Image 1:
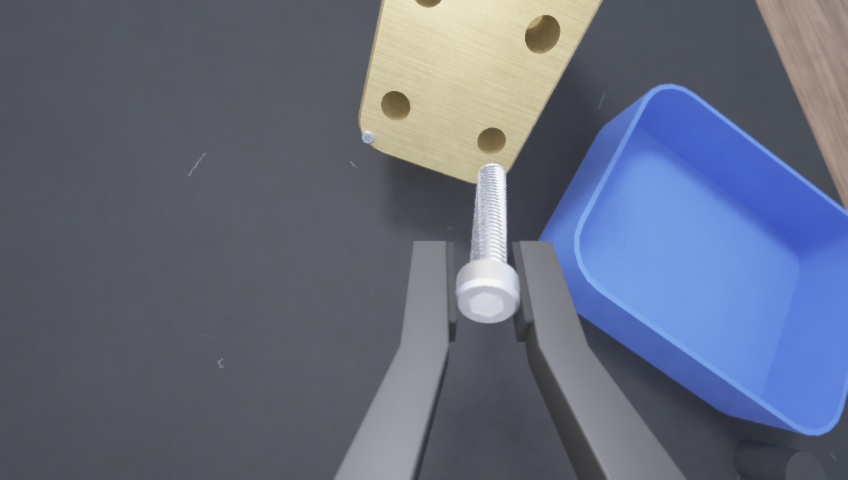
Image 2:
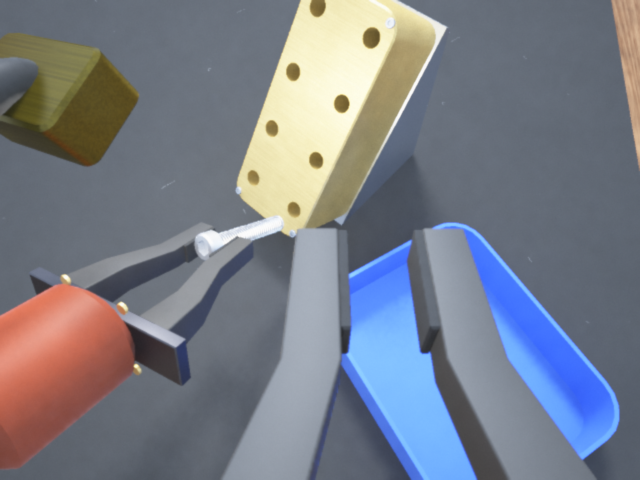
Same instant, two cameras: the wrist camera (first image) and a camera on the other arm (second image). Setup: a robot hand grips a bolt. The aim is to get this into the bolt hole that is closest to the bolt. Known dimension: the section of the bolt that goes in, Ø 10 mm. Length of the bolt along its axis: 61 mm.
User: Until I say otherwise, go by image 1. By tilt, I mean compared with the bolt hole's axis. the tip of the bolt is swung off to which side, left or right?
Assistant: right

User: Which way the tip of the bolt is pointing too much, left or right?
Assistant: It points too much to the right.

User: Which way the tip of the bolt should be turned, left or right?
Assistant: It should be turned to the left.

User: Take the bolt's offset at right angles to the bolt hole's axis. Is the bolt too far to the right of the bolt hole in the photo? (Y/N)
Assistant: N

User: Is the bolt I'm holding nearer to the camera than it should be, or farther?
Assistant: It's farther than it should be.

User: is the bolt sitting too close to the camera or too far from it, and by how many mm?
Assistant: too far from the camera, 5 mm
